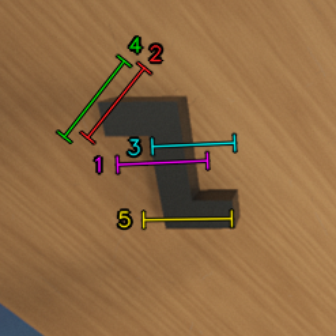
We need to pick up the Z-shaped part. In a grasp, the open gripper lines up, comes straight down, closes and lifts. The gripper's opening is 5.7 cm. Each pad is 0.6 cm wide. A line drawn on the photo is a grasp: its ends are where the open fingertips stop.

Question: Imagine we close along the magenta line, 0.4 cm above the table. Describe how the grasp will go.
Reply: It's held firmly, and lifts cleanly.
